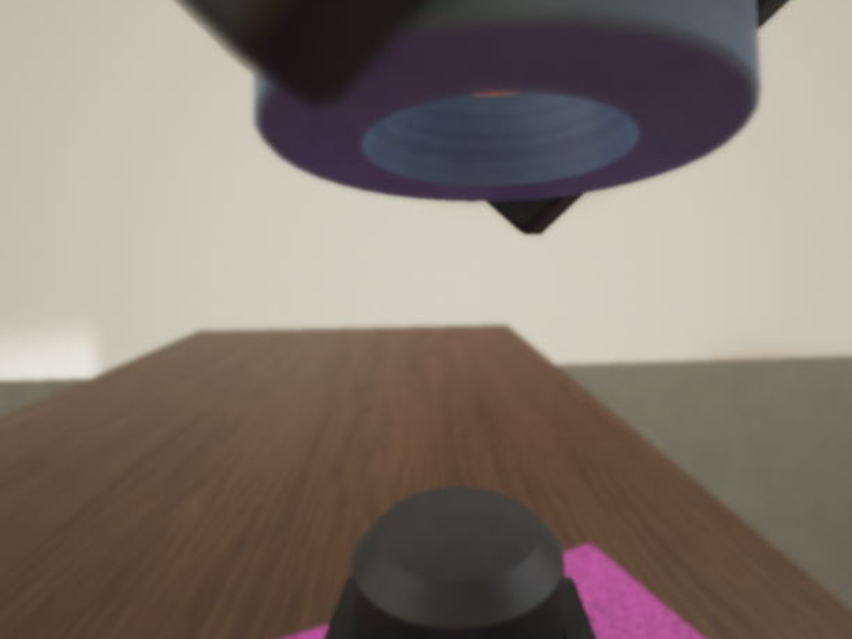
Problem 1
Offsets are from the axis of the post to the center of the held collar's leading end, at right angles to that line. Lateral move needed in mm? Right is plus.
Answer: -3.3 mm
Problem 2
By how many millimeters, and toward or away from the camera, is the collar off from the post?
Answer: 1.1 mm toward the camera.
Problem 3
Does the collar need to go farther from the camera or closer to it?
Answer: Farther from the camera, by 1.1 mm.
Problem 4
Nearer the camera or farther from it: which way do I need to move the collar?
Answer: Farther from it.
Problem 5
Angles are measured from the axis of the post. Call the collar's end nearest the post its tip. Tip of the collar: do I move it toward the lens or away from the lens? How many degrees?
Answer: Away from the lens, 9°
